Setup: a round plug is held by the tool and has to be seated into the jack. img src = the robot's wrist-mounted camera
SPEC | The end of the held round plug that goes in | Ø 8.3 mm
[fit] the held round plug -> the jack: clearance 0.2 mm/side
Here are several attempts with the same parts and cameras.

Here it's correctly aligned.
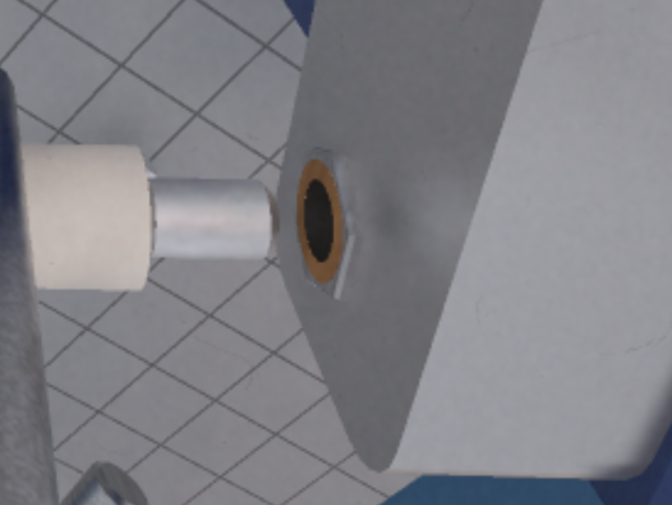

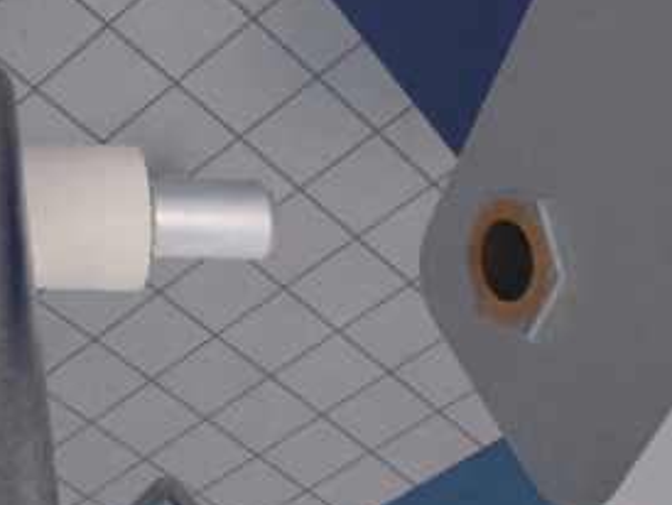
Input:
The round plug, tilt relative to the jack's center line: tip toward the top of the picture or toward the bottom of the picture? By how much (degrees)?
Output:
Up, 5°
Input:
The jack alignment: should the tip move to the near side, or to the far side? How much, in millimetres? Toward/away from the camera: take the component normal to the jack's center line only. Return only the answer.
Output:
0 mm
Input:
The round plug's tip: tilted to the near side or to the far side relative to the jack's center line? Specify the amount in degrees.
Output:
Near side, 6°
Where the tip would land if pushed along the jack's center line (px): [505, 243]

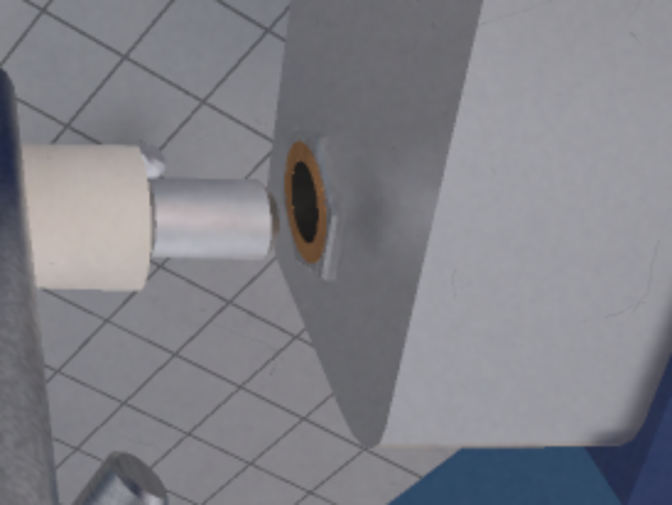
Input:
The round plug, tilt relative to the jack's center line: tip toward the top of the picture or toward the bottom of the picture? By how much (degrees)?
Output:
Down, 3°
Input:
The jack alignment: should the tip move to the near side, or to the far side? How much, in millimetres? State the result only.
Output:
Far side, 1 mm
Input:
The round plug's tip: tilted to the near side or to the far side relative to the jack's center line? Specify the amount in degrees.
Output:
Far side, 2°
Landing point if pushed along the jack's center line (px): [308, 218]

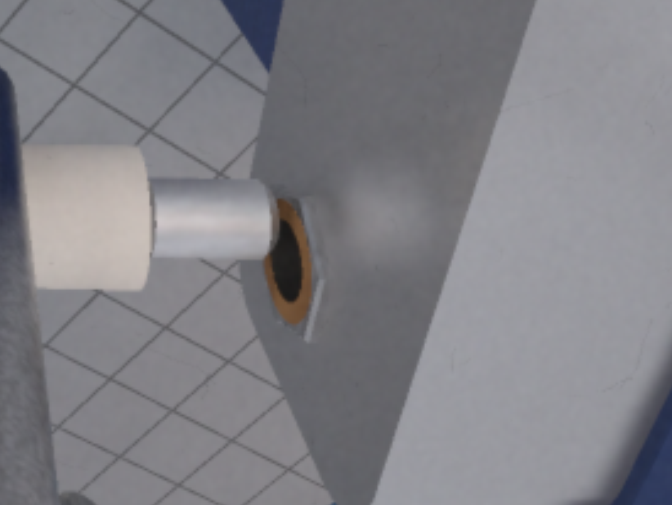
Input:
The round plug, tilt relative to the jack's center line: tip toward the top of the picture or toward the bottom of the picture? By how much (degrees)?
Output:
Down, 2°
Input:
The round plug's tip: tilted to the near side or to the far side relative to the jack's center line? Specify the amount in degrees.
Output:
Near side, 3°
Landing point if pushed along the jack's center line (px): [283, 219]

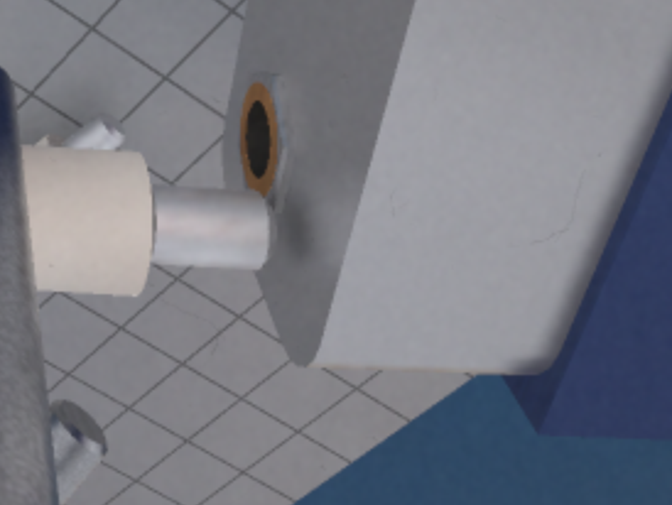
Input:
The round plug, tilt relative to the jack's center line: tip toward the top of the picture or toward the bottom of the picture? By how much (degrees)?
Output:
Down, 2°
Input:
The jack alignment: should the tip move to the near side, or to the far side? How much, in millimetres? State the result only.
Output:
Far side, 3 mm
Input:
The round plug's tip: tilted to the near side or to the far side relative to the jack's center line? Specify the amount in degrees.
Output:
Far side, 2°
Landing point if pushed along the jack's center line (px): [269, 230]

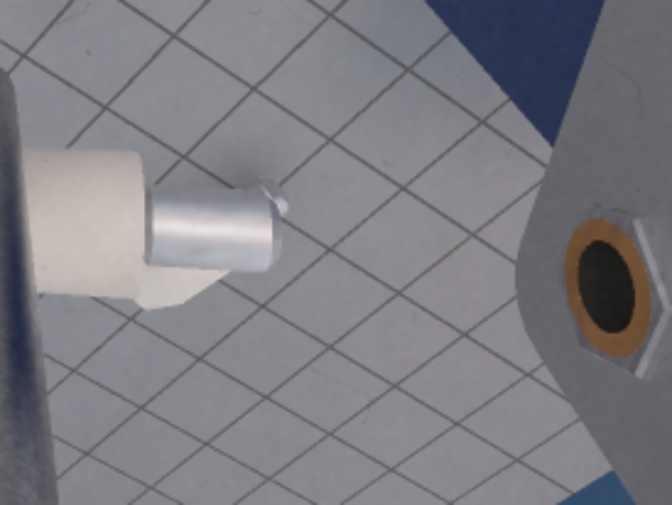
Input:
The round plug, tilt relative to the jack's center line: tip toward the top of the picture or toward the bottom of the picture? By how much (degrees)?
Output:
Down, 2°
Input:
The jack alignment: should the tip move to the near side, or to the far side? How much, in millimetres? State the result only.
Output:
Near side, 5 mm
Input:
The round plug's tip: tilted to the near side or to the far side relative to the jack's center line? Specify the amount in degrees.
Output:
Near side, 3°
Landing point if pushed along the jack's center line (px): [569, 239]

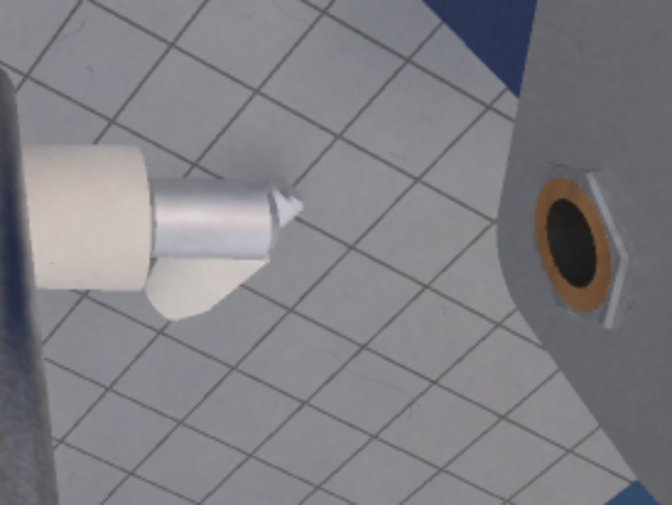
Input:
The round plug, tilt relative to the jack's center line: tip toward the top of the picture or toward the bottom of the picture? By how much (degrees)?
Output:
Down, 4°
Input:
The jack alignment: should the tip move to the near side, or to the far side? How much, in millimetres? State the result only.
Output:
Near side, 4 mm
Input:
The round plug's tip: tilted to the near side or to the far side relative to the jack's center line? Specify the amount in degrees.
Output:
Far side, 4°
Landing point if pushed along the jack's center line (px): [541, 206]

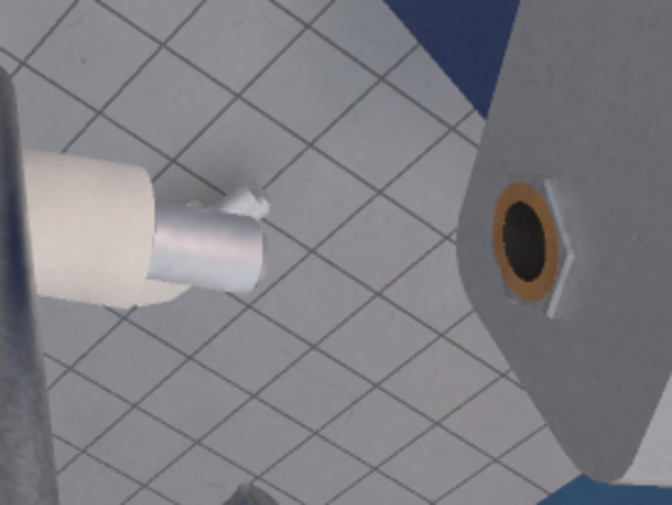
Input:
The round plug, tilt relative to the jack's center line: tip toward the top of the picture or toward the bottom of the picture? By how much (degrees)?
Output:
Down, 7°
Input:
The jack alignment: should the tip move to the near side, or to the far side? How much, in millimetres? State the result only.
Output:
Far side, 3 mm
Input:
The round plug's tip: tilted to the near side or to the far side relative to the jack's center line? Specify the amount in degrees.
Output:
Far side, 8°
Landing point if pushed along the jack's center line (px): [542, 266]
